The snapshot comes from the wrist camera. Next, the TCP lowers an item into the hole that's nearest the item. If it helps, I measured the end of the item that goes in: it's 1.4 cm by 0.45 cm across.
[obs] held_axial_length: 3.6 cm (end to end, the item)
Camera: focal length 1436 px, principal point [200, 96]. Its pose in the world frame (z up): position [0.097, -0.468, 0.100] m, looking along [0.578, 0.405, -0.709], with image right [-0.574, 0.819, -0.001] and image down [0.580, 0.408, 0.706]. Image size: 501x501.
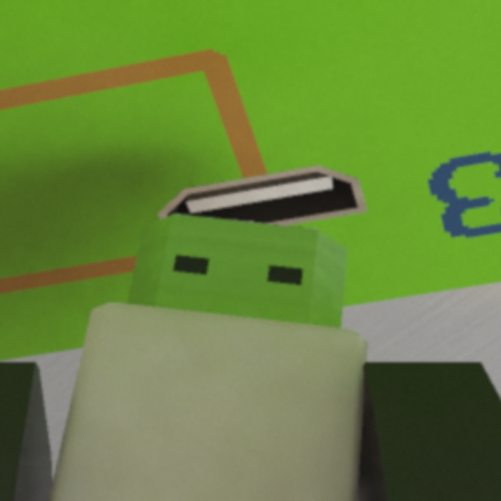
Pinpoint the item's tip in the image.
[244, 239]

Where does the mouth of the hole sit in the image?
[259, 202]

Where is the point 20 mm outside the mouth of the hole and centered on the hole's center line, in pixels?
[267, 431]

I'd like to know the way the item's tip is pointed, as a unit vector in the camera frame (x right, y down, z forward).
[0.14, -0.72, 0.68]

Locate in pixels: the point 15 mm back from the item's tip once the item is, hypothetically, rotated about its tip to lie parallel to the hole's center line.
[250, 430]

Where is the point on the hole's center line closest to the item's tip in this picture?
[263, 300]

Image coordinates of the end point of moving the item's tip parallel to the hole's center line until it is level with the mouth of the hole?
[242, 141]

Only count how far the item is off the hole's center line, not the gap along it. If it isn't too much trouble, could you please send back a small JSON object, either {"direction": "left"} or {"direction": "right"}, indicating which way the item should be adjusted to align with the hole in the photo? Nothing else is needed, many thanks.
{"direction": "right"}

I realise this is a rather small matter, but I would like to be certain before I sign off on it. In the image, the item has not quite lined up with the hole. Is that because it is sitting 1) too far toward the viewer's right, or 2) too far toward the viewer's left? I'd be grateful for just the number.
2

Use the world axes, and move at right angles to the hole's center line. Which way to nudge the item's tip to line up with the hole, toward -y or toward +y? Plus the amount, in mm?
+y, 5.1 mm

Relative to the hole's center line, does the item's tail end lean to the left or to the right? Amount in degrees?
Left, 8°

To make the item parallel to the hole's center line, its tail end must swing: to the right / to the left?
Right

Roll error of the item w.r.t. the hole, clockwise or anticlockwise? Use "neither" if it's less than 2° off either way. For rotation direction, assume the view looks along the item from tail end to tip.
Clockwise

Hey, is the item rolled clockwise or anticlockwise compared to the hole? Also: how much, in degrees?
Clockwise, 15°

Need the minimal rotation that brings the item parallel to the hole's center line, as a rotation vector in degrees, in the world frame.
[-5, -6, 0]

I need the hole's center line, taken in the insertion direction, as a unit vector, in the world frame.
[0.00, 0.00, -1.00]

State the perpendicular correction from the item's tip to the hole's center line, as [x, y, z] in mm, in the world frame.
[4.7, 5.1, 0.0]

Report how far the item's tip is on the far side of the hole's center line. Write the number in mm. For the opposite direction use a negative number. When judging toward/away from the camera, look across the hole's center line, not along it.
-6.8

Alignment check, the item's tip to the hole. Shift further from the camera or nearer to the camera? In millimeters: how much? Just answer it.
Further, 6.8 mm

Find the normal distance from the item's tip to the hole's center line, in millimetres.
6.9 mm
